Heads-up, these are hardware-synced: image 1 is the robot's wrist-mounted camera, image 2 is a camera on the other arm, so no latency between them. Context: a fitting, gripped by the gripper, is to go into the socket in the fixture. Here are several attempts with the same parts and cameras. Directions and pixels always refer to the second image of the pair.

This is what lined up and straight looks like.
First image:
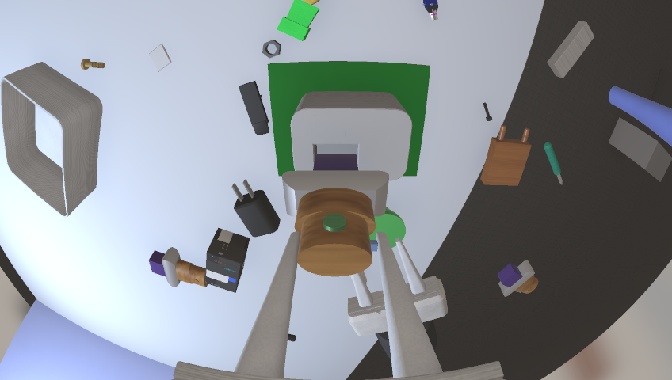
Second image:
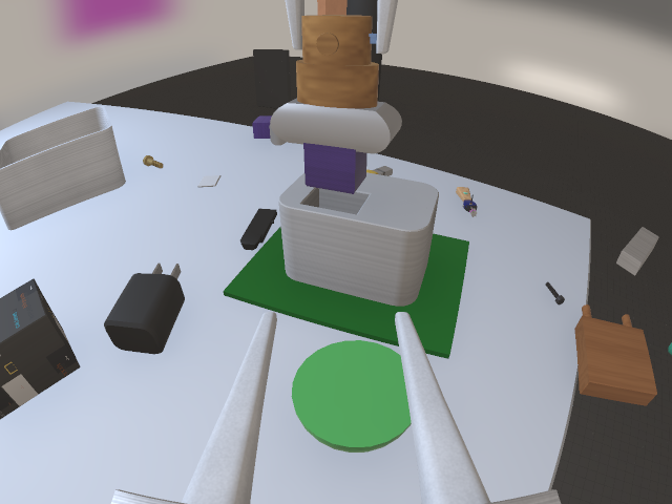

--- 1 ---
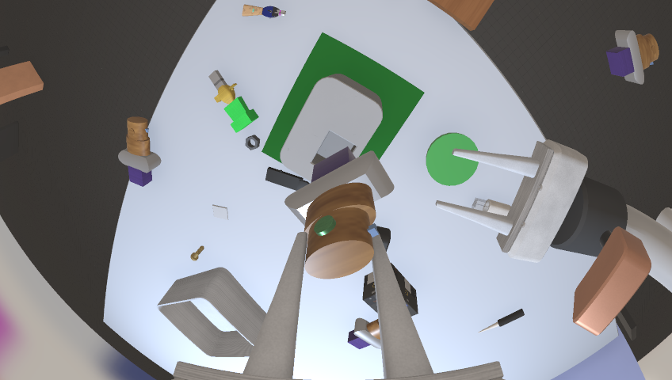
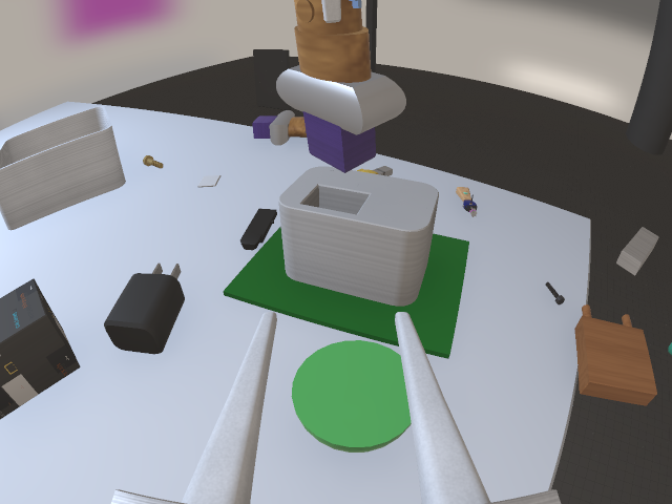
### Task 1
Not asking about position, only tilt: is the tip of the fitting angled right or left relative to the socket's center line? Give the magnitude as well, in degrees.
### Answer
Right, 5°
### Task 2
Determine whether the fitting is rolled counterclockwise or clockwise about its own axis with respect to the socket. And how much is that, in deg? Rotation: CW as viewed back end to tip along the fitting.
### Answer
Clockwise, 29°
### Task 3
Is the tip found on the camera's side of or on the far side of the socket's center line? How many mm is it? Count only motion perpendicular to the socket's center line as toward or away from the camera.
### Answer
Camera's side, 7.2 mm
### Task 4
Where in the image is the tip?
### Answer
(342, 155)
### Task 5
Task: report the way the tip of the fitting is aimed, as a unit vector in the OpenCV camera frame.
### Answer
[0.09, 0.70, 0.71]

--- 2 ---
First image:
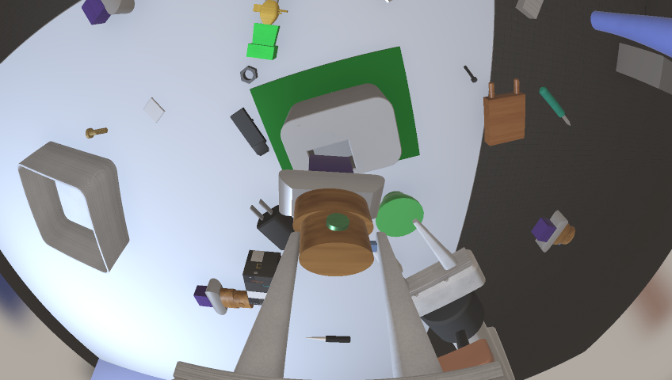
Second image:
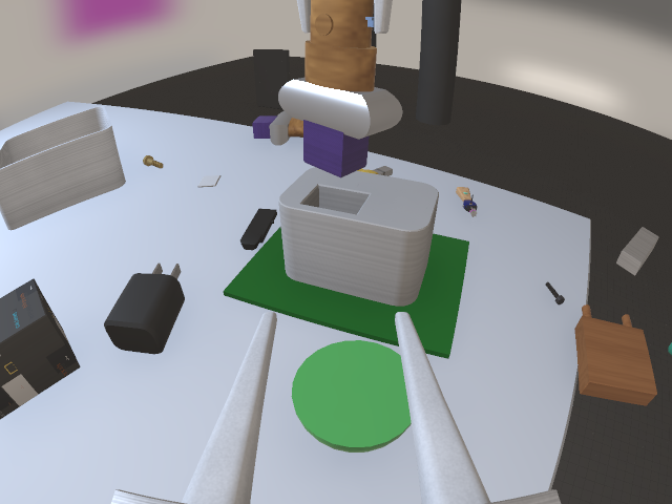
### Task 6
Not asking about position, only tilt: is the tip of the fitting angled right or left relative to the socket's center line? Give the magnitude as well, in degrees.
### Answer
Left, 2°
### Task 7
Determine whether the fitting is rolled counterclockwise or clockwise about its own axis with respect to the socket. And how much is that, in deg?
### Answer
Clockwise, 22°
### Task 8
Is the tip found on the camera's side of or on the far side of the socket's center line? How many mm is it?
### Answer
Far side, 3.8 mm
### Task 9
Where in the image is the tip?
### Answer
(334, 164)
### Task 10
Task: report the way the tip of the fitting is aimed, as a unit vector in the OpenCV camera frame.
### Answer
[-0.04, 0.79, 0.61]

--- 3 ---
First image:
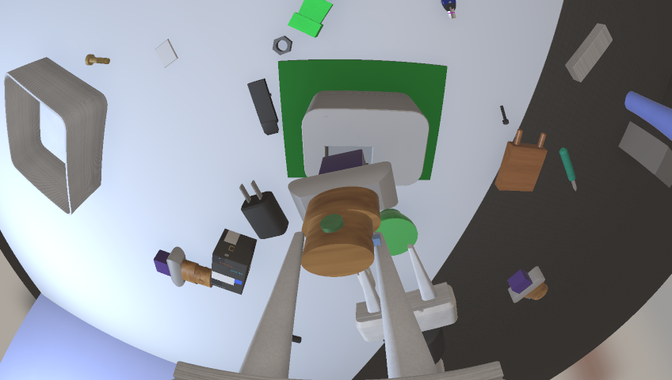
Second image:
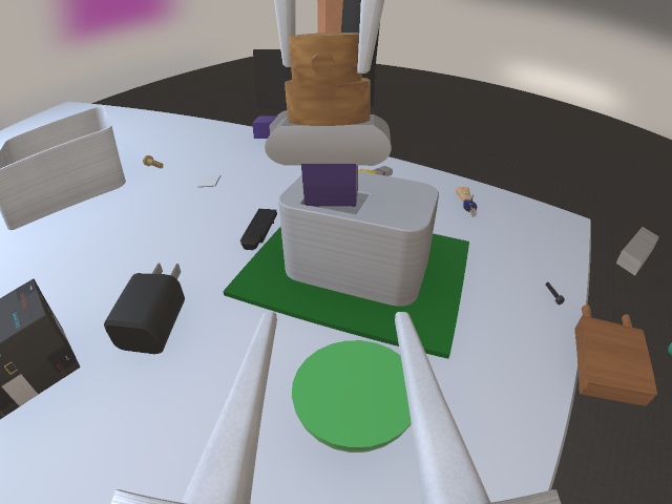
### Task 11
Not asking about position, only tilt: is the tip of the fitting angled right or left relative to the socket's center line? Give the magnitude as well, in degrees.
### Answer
Right, 2°
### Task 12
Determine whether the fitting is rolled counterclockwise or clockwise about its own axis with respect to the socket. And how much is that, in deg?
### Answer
Counterclockwise, 15°
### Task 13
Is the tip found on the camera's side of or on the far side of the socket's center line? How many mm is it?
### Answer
Camera's side, 0.5 mm
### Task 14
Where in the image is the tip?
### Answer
(332, 197)
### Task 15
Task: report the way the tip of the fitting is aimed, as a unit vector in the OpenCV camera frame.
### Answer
[0.04, 0.80, 0.59]

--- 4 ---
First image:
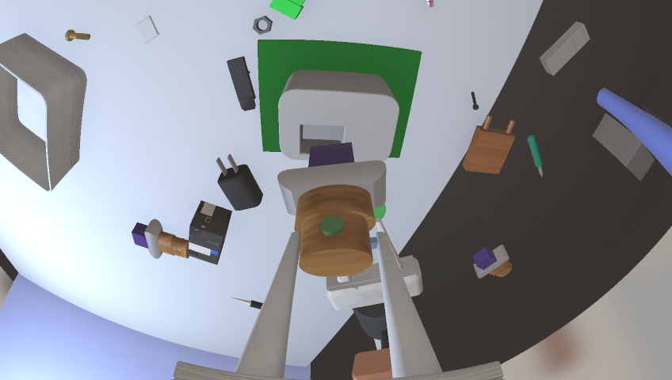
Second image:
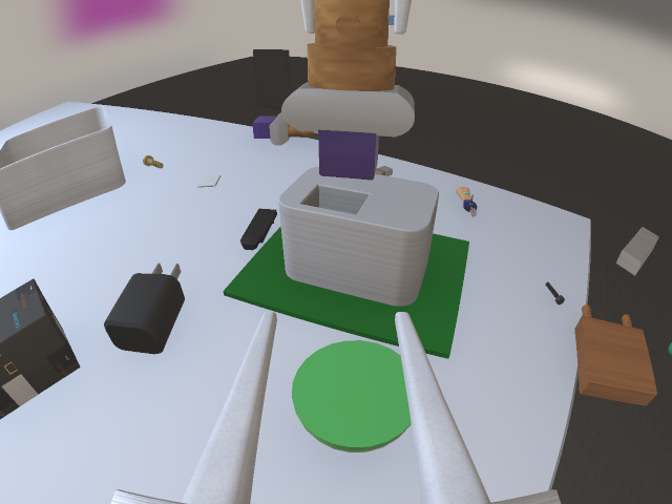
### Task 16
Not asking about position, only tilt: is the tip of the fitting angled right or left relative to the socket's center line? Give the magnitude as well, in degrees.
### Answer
0°
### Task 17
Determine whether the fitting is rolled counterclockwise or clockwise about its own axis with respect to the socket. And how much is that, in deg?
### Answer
Counterclockwise, 10°
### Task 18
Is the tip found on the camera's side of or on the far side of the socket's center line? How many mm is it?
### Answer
Camera's side, 3.6 mm
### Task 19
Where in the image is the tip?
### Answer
(349, 170)
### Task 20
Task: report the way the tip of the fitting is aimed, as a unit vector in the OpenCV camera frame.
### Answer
[0.00, 0.80, 0.60]

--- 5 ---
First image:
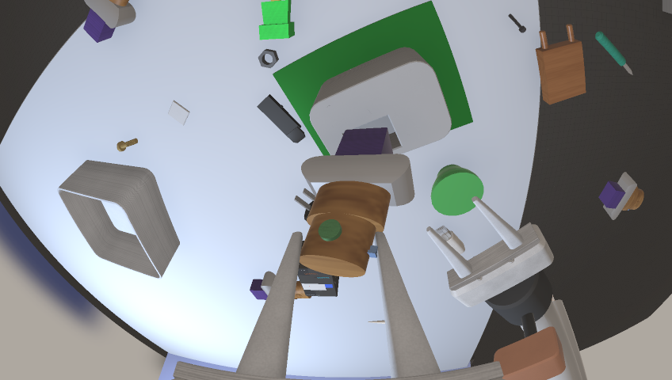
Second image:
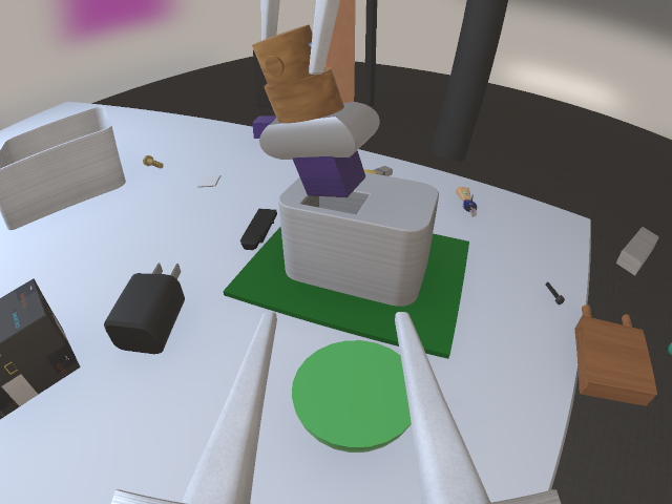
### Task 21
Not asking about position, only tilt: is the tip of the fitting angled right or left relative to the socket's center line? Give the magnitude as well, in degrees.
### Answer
Right, 18°
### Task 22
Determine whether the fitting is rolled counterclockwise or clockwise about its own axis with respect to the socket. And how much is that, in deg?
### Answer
Clockwise, 12°
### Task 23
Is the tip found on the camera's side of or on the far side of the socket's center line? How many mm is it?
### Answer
Far side, 3.1 mm
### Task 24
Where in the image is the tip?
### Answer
(336, 187)
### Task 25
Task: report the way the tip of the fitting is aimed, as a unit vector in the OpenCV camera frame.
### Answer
[0.31, 0.76, 0.58]
